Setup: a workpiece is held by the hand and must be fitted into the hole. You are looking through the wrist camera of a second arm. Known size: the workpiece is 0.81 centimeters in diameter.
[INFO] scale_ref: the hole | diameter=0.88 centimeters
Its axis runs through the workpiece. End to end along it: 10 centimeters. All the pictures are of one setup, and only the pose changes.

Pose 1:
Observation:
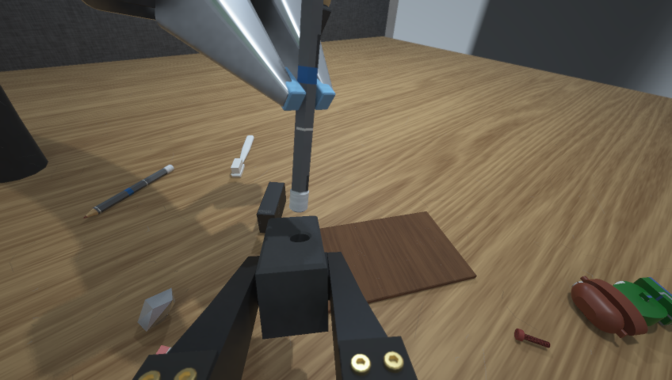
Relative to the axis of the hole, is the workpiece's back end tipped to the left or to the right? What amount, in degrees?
5.9° right
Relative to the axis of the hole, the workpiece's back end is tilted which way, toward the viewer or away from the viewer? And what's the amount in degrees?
7.7° toward
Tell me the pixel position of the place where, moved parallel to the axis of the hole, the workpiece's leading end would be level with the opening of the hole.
[299, 233]
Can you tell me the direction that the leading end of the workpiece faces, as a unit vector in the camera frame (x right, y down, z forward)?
[-0.12, 0.91, 0.41]

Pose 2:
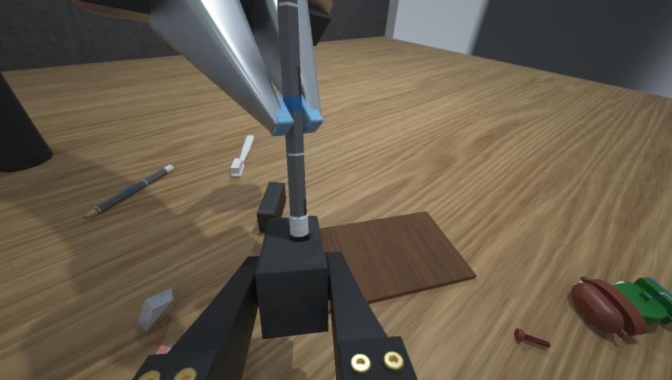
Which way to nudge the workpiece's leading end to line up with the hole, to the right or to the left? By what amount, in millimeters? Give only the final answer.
0.0 mm
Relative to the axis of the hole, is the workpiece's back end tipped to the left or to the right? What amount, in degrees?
0.0°
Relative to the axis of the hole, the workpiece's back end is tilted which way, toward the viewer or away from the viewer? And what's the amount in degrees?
0.0°
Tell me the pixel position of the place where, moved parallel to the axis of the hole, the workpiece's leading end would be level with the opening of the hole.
[299, 236]
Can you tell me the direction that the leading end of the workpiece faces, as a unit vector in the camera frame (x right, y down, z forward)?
[0.01, 0.95, 0.30]

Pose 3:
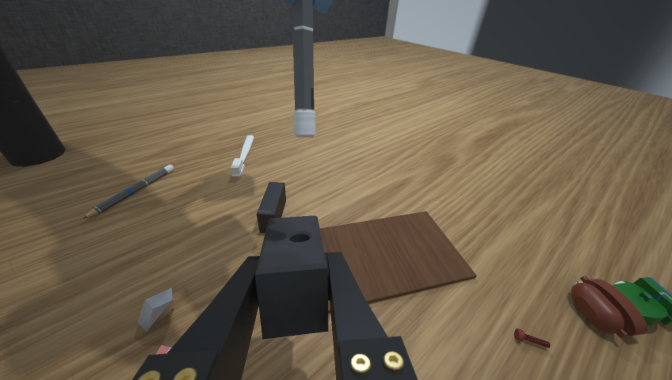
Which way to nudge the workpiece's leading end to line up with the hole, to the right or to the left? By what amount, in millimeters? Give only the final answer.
4.0 mm left
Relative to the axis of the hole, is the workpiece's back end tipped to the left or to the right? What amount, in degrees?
1.3° right
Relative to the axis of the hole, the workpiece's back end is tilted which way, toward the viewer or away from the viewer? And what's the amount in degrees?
5.0° away
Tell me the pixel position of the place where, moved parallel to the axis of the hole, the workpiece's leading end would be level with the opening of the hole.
[309, 241]
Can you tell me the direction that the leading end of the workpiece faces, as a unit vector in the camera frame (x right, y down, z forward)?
[0.00, 0.98, 0.21]

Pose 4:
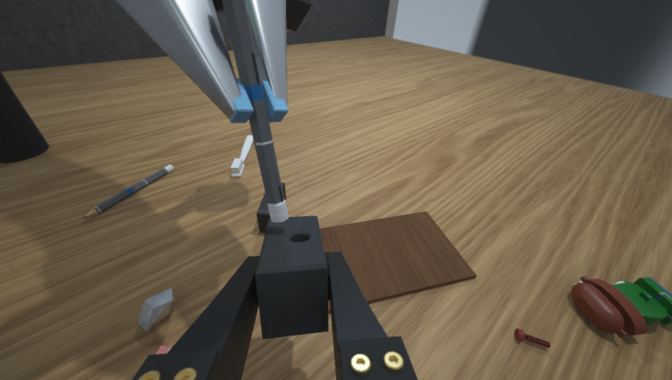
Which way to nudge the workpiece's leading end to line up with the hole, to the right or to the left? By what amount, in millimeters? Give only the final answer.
8.2 mm right
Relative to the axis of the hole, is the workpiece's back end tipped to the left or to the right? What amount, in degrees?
6.6° left
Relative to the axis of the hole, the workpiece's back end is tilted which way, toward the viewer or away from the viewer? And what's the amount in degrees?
3.9° toward
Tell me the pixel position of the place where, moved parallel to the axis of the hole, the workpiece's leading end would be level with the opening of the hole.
[281, 231]
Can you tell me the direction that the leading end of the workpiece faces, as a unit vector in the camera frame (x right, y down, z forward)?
[0.11, 0.92, 0.38]

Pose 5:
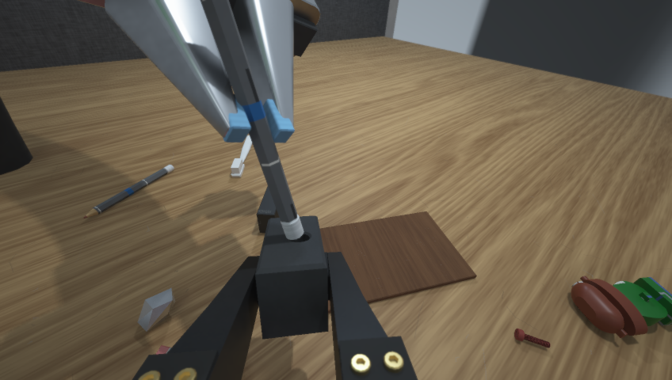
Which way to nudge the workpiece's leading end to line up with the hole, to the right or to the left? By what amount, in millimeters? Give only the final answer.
1.8 mm right
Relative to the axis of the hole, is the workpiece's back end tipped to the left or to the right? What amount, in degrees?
12.4° left
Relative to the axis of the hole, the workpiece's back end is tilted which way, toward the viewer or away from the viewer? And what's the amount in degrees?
10.3° toward
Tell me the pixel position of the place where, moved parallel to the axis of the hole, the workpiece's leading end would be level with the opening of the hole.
[295, 237]
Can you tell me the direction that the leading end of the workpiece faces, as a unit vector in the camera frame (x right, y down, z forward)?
[0.19, 0.85, 0.49]

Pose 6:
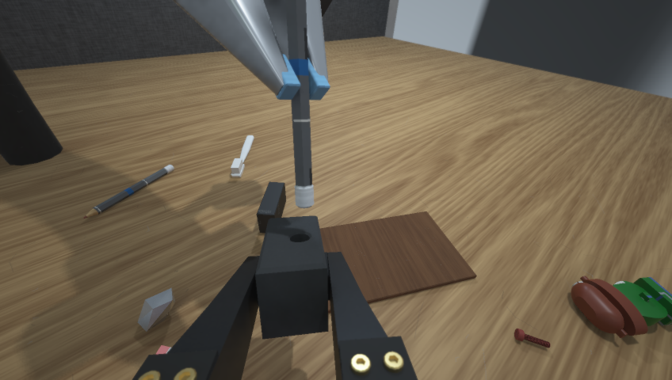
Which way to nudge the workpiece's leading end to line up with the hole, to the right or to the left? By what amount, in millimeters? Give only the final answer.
2.9 mm left
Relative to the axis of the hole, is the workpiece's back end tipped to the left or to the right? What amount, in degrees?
0.0°
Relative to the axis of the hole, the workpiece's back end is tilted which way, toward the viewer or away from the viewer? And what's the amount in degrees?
0.0°
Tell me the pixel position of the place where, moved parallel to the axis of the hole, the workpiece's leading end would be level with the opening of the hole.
[306, 234]
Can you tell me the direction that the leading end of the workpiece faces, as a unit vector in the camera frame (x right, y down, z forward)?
[0.01, 0.95, 0.30]

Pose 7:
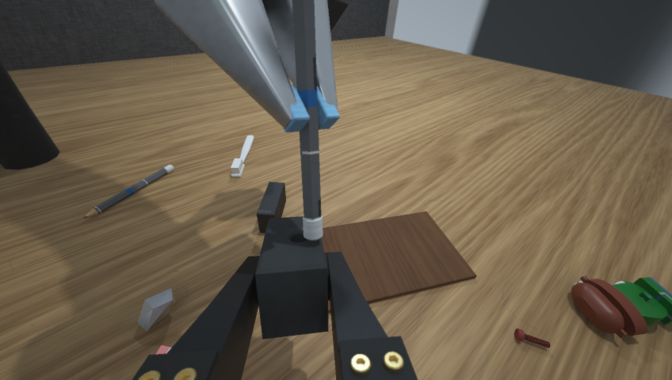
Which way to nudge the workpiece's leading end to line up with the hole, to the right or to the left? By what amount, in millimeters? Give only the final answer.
5.9 mm left
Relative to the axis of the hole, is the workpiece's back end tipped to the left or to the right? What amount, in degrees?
0.4° left
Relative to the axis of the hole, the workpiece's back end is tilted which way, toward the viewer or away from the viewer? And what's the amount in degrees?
0.6° toward
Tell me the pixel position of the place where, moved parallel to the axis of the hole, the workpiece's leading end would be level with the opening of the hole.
[313, 243]
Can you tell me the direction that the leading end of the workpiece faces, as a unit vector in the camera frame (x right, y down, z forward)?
[0.01, 0.95, 0.31]

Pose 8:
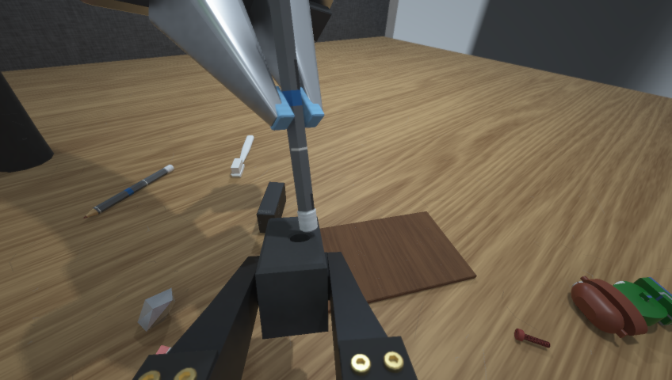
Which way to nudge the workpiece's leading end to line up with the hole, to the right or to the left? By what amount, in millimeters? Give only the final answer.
4.2 mm left
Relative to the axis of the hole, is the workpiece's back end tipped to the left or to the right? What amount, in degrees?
4.5° left
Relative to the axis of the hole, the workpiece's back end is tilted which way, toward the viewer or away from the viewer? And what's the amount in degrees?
0.7° toward
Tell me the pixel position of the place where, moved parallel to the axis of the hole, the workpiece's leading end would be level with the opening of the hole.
[309, 235]
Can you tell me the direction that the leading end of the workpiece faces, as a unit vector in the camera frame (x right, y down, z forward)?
[0.08, 0.94, 0.32]
